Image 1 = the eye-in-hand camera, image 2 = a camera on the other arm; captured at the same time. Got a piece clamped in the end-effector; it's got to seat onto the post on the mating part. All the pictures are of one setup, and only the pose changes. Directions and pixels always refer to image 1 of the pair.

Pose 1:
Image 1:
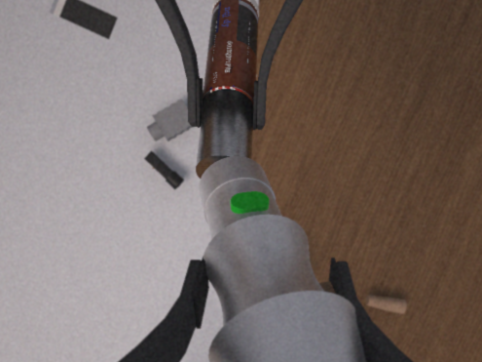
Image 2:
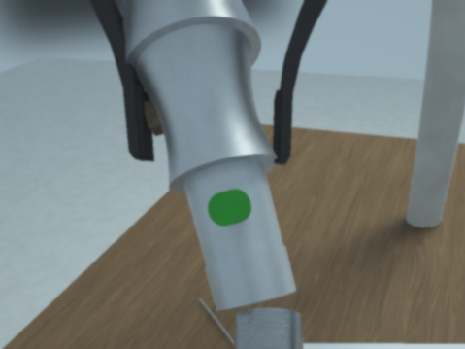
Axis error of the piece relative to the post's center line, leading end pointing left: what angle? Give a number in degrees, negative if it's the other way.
+13
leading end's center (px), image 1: (233, 185)
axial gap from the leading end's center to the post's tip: 6 mm

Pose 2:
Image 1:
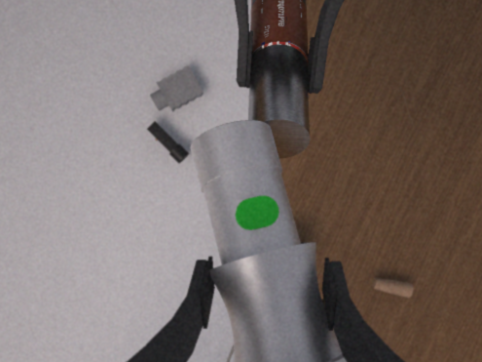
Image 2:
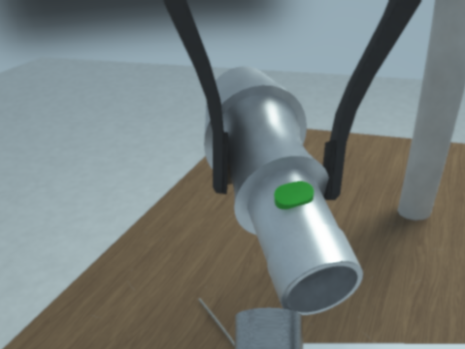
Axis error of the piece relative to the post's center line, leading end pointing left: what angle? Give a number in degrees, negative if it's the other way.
+16
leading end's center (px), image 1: (231, 139)
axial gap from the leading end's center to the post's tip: 6 mm

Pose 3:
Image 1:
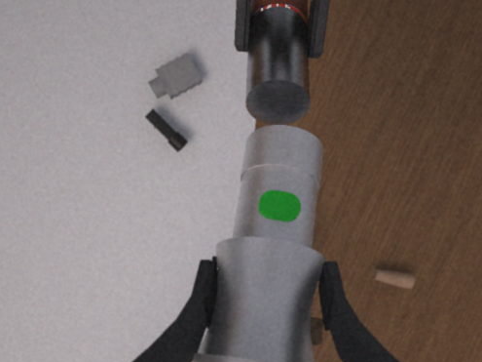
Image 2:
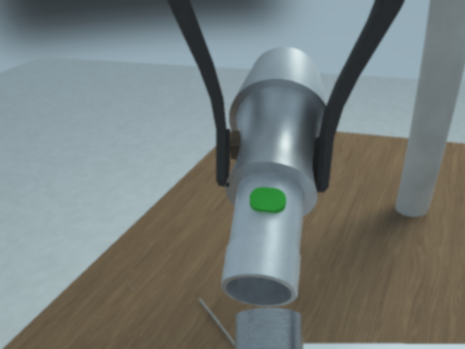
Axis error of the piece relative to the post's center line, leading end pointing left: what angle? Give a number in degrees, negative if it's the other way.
-7
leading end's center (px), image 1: (284, 147)
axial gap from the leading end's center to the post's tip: 11 mm

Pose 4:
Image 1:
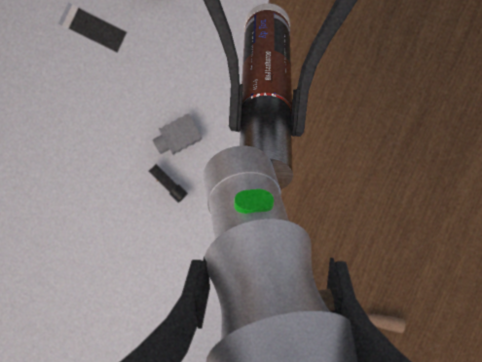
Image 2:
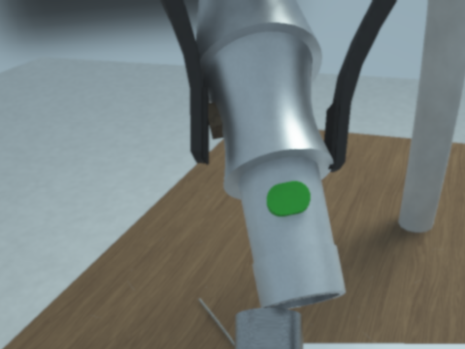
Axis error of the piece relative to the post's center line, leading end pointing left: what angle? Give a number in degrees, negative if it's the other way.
+12
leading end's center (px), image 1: (238, 173)
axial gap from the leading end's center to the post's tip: 4 mm

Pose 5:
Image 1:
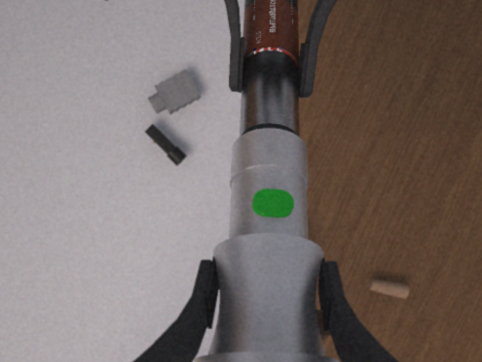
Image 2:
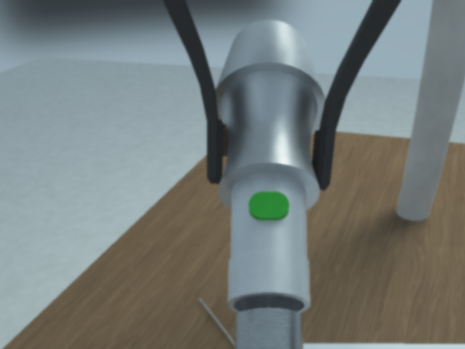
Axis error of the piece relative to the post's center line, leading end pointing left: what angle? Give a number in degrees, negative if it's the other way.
0
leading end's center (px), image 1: (269, 151)
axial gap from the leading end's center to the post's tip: 4 mm

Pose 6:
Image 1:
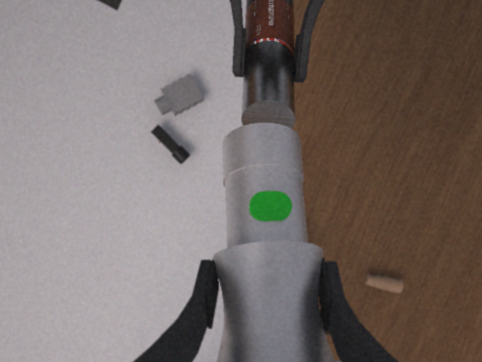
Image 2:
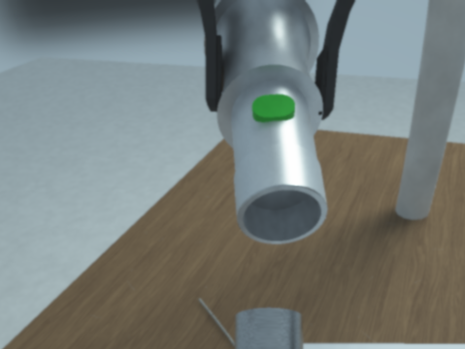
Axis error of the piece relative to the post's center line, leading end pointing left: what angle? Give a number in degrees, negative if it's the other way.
+4
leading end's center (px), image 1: (261, 143)
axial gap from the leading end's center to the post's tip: 25 mm
